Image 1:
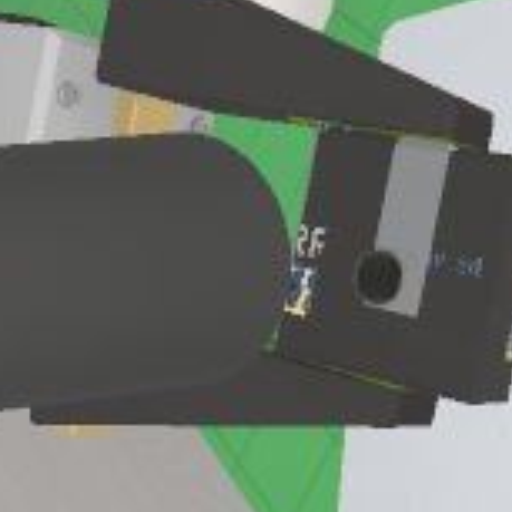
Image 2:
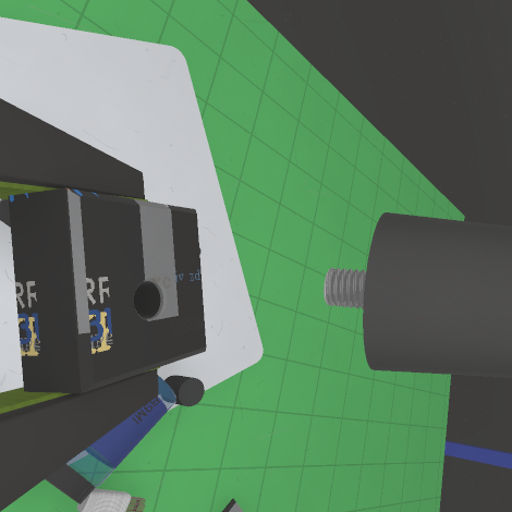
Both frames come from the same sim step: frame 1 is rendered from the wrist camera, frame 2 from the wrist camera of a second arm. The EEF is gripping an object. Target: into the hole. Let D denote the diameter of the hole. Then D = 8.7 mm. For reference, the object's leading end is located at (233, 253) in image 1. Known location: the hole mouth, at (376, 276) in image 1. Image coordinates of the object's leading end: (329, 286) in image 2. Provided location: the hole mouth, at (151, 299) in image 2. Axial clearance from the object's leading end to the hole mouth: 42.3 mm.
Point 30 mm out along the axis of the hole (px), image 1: (272, 264)
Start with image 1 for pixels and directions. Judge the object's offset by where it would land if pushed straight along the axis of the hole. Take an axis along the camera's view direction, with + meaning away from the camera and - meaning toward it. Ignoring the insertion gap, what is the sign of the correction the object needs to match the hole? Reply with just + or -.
+
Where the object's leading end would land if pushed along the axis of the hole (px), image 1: (387, 272)
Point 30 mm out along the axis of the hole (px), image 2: (271, 294)
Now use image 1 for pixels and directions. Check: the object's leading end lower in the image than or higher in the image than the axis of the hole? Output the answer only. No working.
Higher
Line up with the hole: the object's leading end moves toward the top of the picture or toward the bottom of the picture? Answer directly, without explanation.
Down
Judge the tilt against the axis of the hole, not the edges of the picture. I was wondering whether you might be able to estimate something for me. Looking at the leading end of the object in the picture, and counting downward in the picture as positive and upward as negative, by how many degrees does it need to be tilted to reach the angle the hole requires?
+7°
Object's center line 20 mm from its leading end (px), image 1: (135, 263)
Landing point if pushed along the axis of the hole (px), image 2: (157, 294)
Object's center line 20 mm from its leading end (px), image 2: (428, 294)
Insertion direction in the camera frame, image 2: [-0.96, 0.05, 0.27]
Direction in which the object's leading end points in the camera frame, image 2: [-0.97, -0.07, 0.23]
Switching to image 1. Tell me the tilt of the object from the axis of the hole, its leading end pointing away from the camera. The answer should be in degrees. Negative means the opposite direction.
+1
